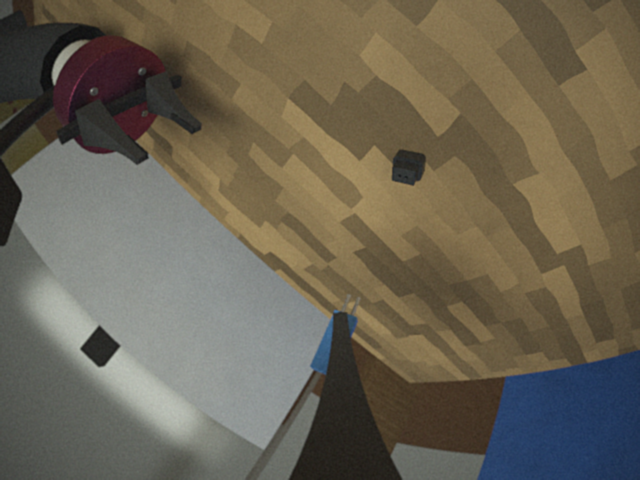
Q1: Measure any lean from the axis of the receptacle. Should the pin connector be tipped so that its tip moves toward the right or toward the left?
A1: Its tip should move toward the right.
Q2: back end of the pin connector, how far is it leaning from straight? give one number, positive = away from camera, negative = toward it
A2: +11°
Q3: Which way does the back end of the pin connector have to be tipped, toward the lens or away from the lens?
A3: Toward the lens
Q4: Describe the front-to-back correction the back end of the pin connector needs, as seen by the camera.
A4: Leaning toward the camera
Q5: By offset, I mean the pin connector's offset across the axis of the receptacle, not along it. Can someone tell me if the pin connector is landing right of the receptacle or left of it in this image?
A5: It's landing right of it.
